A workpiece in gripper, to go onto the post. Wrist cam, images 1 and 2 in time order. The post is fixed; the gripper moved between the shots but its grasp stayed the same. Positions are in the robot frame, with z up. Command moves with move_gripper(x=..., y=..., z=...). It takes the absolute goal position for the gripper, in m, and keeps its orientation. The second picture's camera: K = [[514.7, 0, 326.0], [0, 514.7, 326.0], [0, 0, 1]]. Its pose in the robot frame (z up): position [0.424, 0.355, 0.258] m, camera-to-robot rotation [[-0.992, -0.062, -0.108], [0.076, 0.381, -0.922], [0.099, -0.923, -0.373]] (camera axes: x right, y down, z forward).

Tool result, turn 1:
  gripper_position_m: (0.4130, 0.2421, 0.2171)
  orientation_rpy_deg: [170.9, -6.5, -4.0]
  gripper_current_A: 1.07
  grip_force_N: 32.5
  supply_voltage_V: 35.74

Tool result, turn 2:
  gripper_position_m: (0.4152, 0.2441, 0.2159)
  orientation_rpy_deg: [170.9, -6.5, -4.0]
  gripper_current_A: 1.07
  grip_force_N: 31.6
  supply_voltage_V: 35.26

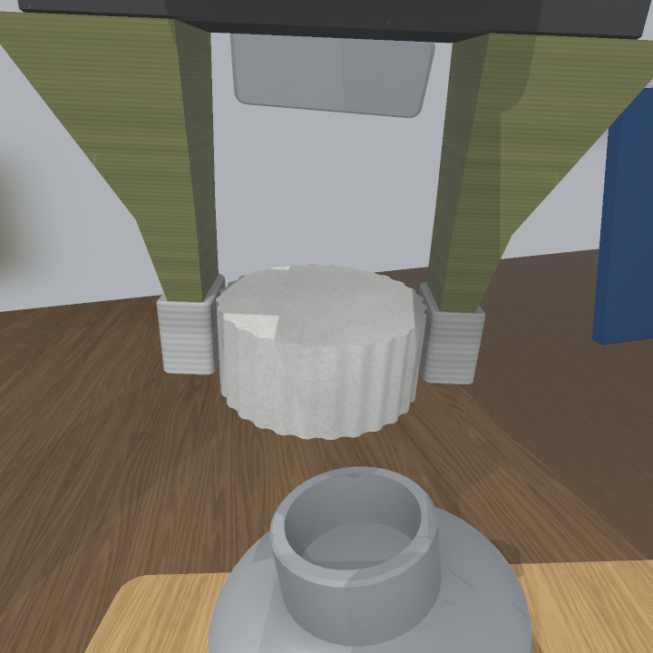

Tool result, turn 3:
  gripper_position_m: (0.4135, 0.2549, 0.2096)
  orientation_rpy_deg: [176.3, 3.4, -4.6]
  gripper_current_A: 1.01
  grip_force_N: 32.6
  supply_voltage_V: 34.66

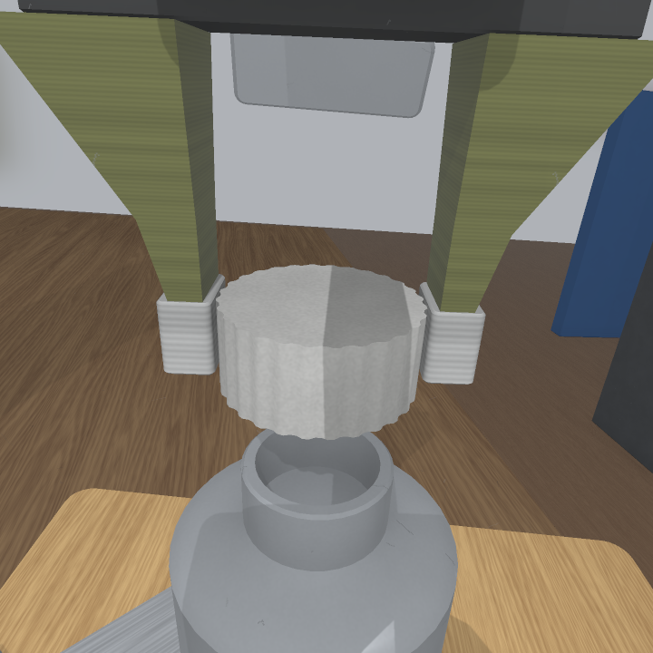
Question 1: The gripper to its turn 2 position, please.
move_gripper(x=0.4152, y=0.2441, z=0.2159)

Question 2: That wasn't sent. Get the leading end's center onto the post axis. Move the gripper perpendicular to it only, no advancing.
move_gripper(x=0.4130, y=0.2549, z=0.2096)
